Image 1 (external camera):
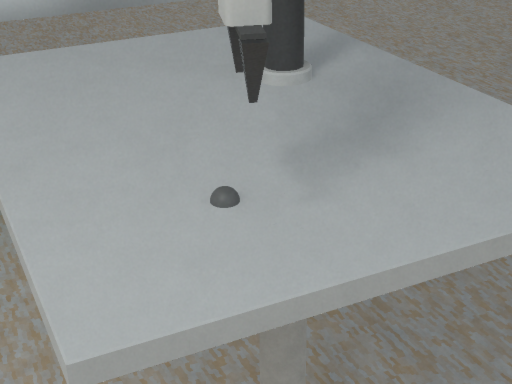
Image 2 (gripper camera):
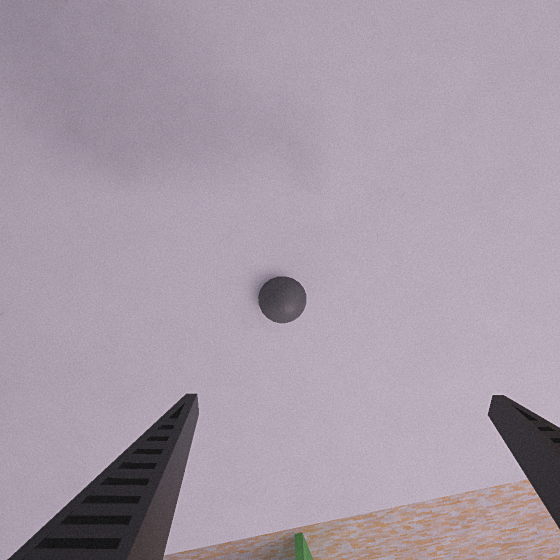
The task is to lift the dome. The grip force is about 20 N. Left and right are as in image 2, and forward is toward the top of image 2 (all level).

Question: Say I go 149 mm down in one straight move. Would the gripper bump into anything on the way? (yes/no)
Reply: yes
